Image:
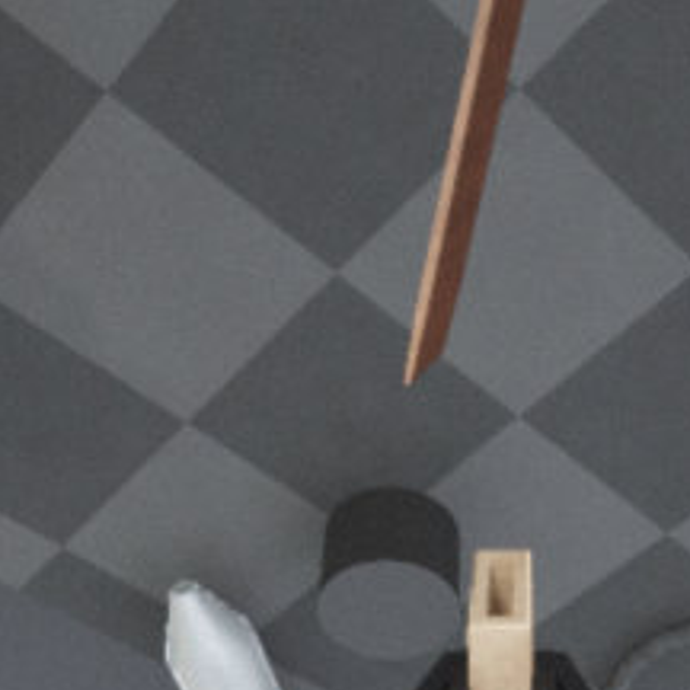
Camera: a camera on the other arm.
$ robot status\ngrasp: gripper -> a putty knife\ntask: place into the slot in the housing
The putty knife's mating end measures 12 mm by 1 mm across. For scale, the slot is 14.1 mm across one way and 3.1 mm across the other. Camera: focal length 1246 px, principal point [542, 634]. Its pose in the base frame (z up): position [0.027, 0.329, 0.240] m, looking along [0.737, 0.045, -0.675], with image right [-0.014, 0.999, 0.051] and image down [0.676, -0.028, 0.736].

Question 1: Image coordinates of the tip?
[424, 368]

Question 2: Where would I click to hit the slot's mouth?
[501, 585]

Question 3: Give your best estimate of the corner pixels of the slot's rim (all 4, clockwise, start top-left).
[490, 557], [515, 557], [512, 616], [485, 616]

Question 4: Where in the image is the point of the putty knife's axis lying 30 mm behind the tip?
[489, 69]

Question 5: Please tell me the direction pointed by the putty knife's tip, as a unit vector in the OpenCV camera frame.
[-0.25, 0.82, 0.52]

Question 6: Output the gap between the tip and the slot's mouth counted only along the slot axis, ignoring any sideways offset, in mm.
28.2 mm

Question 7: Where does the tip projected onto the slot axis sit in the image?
[496, 358]

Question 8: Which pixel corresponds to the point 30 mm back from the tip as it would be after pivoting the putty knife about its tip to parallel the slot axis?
[407, 58]

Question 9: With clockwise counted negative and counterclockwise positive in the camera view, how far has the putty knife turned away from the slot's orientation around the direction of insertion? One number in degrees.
-14.1°

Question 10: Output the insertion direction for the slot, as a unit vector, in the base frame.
[0.97, 0.00, 0.26]

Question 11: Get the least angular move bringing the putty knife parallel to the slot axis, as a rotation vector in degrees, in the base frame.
[-4, -1, 14]

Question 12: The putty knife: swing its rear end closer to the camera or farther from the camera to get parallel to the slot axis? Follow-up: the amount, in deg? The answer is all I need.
farther, 1.1°

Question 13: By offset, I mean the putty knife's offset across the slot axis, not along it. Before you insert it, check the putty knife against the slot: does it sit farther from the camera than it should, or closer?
Closer

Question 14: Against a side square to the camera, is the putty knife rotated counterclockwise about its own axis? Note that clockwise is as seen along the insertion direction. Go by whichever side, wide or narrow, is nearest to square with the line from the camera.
no

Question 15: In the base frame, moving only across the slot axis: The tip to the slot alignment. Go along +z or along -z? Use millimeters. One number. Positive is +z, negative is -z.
-2.4

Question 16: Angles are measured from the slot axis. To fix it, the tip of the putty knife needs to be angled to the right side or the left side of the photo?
It needs to be angled to the right side.

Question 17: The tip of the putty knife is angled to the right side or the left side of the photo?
It is angled to the left side.
